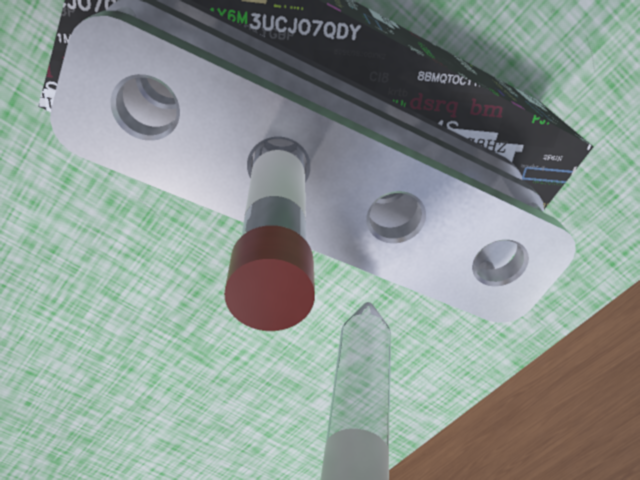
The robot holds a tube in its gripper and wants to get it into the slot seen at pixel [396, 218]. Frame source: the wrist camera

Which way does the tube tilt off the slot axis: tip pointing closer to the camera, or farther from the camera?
farther
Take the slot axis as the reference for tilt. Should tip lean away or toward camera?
toward
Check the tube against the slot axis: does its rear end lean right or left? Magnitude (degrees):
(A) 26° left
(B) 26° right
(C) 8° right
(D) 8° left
D
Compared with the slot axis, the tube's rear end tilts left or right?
left
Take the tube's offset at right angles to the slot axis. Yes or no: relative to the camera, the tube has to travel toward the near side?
Yes
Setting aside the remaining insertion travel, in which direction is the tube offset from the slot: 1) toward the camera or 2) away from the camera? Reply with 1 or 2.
2
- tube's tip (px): (368, 306)
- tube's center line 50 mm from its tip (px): (356, 458)
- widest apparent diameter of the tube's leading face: 12 px
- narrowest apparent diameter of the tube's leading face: 9 px
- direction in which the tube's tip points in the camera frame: [0.12, -0.50, 0.86]
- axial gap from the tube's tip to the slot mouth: 9.3 mm
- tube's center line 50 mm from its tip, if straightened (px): (395, 463)
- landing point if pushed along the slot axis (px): (364, 286)
